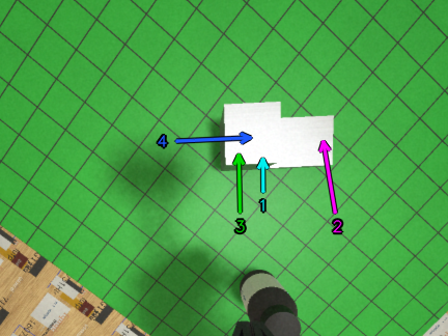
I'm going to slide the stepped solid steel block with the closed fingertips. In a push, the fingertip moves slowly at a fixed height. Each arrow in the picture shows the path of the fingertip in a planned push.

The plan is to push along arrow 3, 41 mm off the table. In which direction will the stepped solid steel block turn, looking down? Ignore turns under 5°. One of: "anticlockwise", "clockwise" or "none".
clockwise
